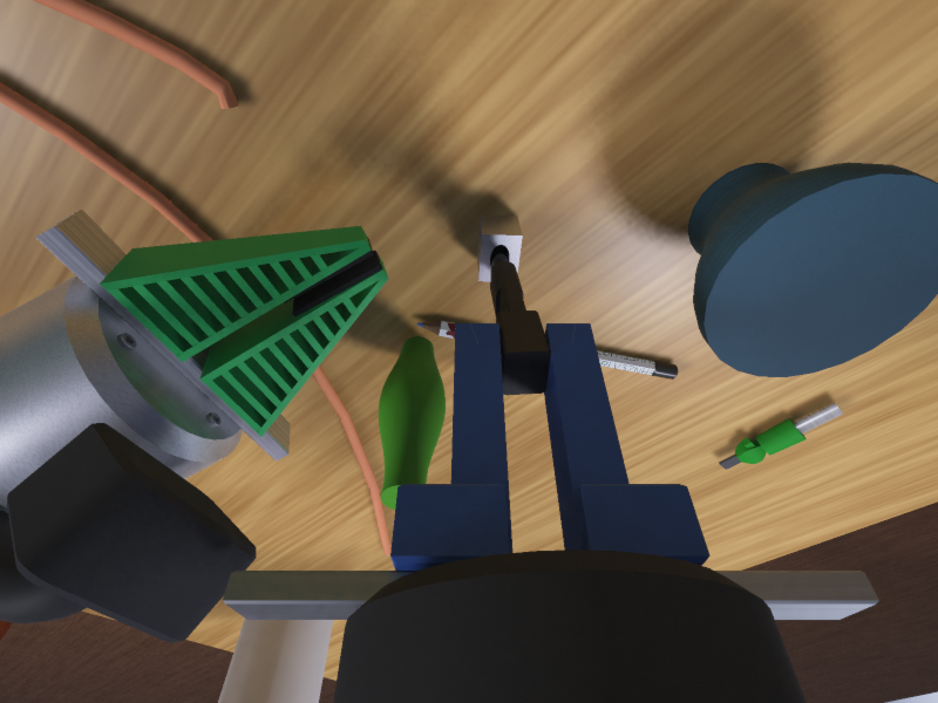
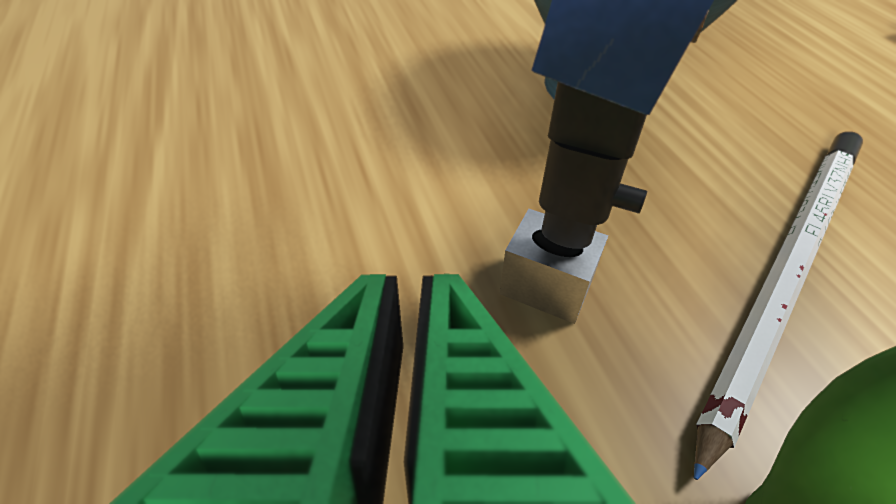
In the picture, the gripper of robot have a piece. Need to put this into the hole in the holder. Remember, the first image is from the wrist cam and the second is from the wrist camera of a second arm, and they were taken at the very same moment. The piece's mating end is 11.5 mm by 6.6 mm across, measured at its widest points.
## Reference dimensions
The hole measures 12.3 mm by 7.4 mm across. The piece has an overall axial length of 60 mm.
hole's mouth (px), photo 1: [499, 259]
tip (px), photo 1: [499, 266]
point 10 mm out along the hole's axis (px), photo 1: [501, 272]
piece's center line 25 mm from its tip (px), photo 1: [508, 303]
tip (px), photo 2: [565, 236]
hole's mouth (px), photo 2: [557, 242]
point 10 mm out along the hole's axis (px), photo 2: [564, 212]
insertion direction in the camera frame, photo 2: [0.00, 0.64, 0.77]
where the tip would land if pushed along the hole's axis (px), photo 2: [563, 245]
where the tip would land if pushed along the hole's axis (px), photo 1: [499, 262]

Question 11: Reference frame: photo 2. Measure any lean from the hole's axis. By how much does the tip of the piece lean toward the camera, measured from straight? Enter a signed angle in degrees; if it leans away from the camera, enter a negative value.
3°

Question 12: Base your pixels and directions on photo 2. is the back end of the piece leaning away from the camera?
yes

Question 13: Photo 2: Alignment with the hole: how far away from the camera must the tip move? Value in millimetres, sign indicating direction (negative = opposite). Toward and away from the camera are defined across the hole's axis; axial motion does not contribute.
0.3
